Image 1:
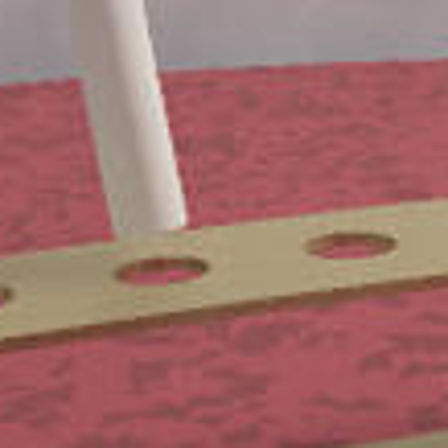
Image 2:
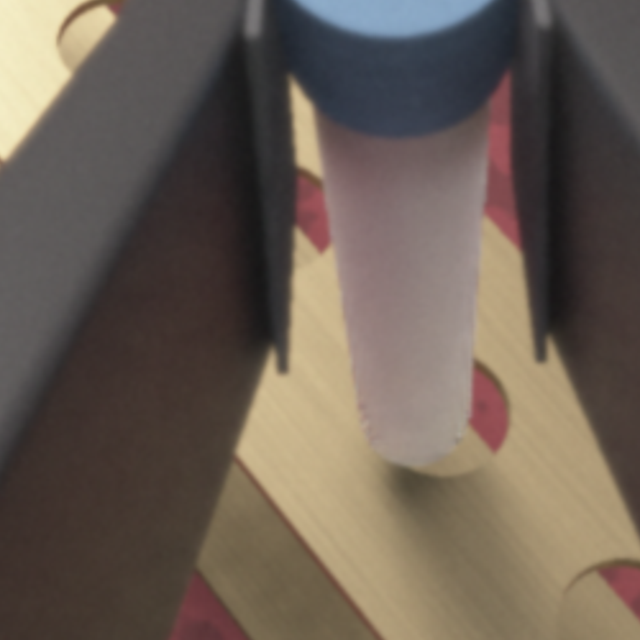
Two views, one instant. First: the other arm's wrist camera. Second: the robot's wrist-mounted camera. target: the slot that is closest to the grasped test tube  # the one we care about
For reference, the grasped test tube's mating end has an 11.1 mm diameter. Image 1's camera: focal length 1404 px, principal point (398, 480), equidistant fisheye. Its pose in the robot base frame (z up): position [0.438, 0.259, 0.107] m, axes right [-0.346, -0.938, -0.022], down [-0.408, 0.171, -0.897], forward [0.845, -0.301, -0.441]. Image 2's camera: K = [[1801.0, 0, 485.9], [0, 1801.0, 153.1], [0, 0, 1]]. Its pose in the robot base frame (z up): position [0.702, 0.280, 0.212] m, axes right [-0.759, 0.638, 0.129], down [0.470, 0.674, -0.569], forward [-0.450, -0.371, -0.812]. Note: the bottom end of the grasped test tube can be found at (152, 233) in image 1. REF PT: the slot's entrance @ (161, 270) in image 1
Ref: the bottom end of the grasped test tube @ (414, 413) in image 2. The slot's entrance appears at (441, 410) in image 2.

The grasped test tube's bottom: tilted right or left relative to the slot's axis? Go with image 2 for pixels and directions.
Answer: right
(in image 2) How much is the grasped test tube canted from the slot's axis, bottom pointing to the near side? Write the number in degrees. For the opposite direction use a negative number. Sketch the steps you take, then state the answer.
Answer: If it were straight, the grasped test tube would be seen about 27° from end-on
It's seen about 15° from end-on
Its tail end leans 27 - 15 = 12° to the near side, so its bottom points to the far side
=> -12
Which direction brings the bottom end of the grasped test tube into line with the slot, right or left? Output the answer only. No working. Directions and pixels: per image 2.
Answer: right
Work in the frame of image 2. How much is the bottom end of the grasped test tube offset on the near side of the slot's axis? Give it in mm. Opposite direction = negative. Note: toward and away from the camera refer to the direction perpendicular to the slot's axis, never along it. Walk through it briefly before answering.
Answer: Image 2: bottom at (414, 413), slot at (441, 410)
Image 1: bottom at (152, 233), slot at (161, 270)
Let g be the gap along the axis, d the offset away from image 2's camera, and s the offset to the right in image 2
s ≈ -2.6 mm
In image 2 it looks -1.0 mm out along the axis: 0.46 g + 0.89 d + 0.01 s = -1.0
In image 1 it looks 5.7 mm out along the axis: 0.96 g - 0.19 d - 0.22 s = 5.7
Solving: g = 4.6 mm, d = -3.5 mm
=> 3.5
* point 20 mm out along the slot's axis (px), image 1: (151, 138)
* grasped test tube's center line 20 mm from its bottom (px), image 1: (124, 102)
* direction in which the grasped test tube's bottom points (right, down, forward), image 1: [0.19, 0.94, 0.28]
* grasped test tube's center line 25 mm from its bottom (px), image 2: (411, 340)
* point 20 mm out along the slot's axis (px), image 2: (464, 314)
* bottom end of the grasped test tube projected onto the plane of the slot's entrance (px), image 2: (409, 434)
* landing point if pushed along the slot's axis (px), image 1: (154, 263)
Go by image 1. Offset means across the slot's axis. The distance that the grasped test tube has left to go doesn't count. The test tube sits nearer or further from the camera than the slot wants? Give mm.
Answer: Further, 4.2 mm.
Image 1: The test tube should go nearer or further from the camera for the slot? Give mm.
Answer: Nearer, 4.2 mm.
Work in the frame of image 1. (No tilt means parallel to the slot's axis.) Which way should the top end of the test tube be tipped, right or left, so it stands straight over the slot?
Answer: It should be tipped right.
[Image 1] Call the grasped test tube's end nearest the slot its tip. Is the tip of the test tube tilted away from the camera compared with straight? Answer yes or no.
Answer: no
